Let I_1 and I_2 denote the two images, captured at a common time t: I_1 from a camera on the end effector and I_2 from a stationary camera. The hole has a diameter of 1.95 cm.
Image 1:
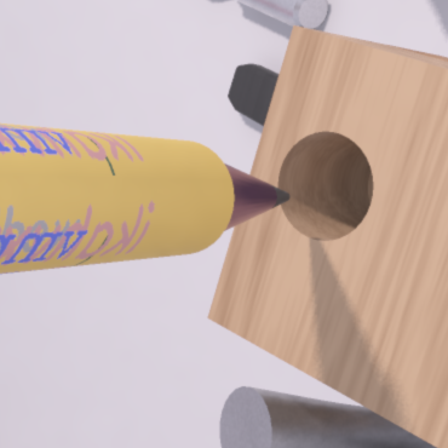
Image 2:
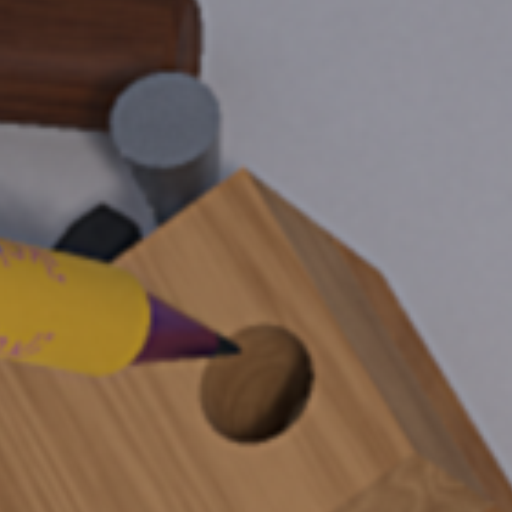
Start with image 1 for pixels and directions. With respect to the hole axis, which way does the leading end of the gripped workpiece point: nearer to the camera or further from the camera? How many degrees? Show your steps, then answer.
Leading end at (285, 196)
50 mm back along its center line: (138, 197)
If it were straight, that would be at (81, 197)
The difference has a component of 51.6 px nearer to the camera
At about 5.3 px/mm, that's 51.6 / 5.3 = 9.7 mm
Its back end leans asin(9.7 / 50) = 11° that way, so its leading end points further from the camera
Final answer: 11° further

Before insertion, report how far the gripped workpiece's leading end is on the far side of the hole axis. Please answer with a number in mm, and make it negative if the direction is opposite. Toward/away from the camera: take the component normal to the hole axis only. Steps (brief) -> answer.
Image 1: leading end at (285, 196), hole at (323, 186)
Image 2: leading end at (236, 349), hole at (256, 384)
Let g be the gap along the axis, d the offset away from image 1's camera, and s the offset downward in image 1
s ≈ 1.9 mm
In image 1 it looks 6.5 mm out along the axis: 0.53 g + 0.85 d - 0.01 s = 6.5
In image 2 it looks -2.7 mm across the axis (down is positive): -1.0 d - 0.06 s = -2.7
Solving: g = 8.2 mm, d = 2.6 mm
Final answer: 2.6

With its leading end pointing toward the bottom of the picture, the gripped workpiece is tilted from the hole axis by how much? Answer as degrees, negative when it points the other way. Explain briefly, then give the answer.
Leading end at (285, 196)
50 mm back along its center line: (138, 197)
If it were straight, that would be at (81, 197)
The difference has a component of 0.3 px toward the top of the picture
At about 7.33 px/mm, that's 0.3 / 7.33 = 0.0 mm
Its back end leans asin(0.0 / 50) = 0° that way
Final answer: 0
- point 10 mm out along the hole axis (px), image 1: (292, 185)
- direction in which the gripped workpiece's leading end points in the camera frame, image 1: [0.56, 0.00, 0.83]
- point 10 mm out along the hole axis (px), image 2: (230, 366)
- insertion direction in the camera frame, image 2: [0.31, 0.37, 0.88]
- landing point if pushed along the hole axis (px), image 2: (258, 364)
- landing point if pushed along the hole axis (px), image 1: (311, 196)

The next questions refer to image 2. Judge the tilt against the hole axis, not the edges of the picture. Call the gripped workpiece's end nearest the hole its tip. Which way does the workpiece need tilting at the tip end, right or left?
Left

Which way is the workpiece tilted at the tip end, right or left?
Right

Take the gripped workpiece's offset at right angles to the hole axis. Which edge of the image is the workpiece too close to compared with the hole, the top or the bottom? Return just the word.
top
